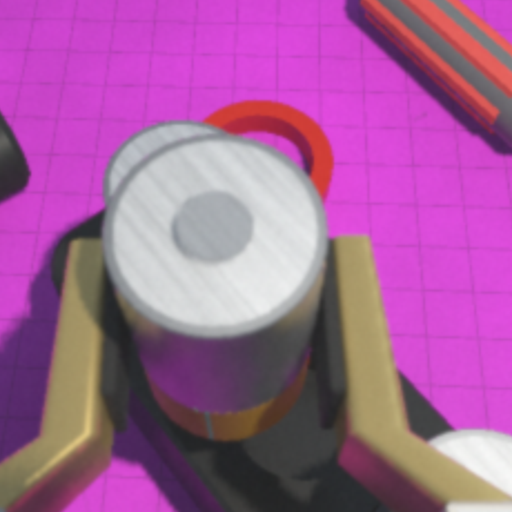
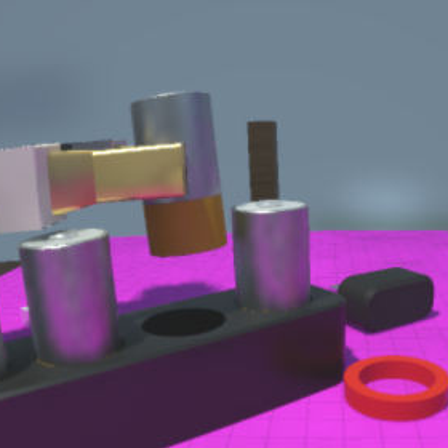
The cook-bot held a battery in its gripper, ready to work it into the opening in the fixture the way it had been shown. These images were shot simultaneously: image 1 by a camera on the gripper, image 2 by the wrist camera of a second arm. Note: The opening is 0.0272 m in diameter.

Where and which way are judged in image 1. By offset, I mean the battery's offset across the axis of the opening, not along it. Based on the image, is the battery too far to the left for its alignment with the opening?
Yes

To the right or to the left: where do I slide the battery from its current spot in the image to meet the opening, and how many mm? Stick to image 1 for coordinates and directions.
To the right, 13.7 mm

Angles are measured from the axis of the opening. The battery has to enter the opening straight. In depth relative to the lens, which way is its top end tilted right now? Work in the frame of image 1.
Toward the lens
